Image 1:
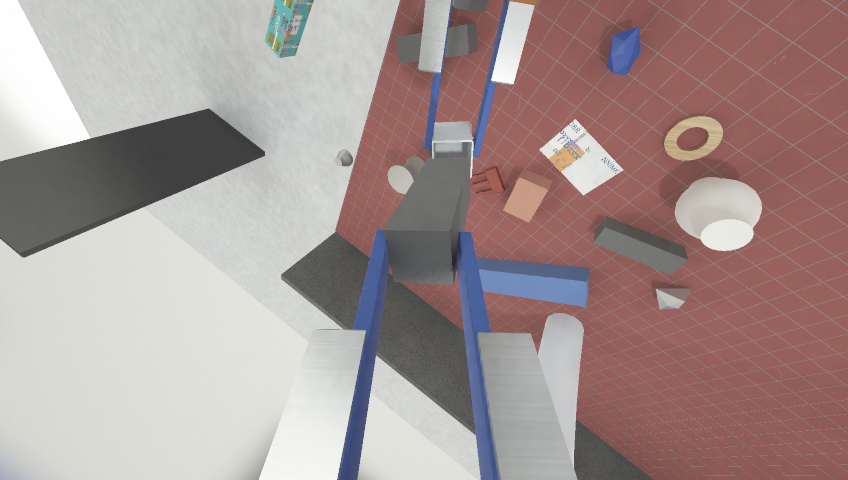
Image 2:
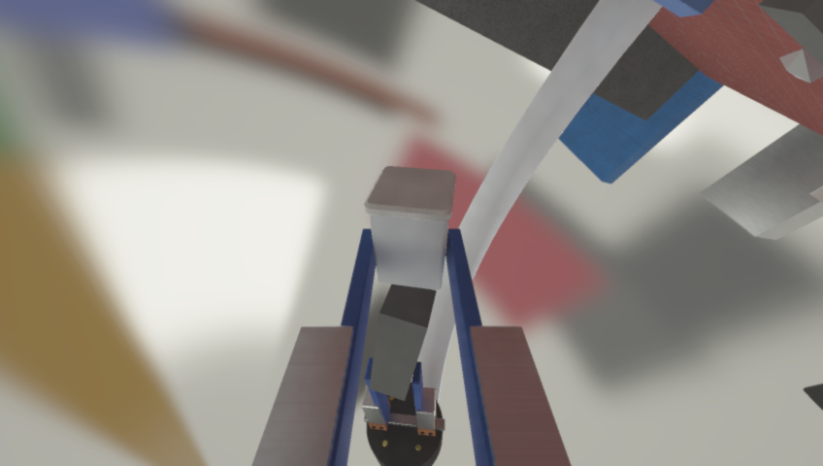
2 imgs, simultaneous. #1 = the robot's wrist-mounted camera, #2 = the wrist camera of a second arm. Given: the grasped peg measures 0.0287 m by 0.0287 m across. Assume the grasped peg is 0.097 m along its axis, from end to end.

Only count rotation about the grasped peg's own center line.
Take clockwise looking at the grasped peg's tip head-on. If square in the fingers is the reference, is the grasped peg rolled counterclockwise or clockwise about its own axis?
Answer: Clockwise
